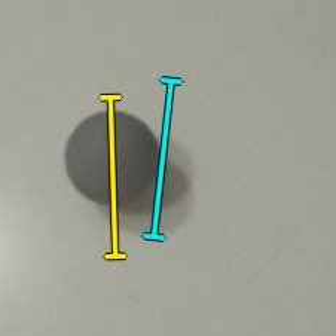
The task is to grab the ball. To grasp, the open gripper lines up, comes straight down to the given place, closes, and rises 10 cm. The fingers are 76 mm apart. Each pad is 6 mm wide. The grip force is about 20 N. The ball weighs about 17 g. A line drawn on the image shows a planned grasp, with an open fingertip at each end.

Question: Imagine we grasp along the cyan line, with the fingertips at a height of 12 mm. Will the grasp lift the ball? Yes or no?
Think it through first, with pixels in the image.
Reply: Open fingertips: (153, 236) and (171, 81)
Way in: clear.
The fingers overlap it by 17 mm from their tips.
They only catch its edge, so the first finger pushes it aside.
Answer: No
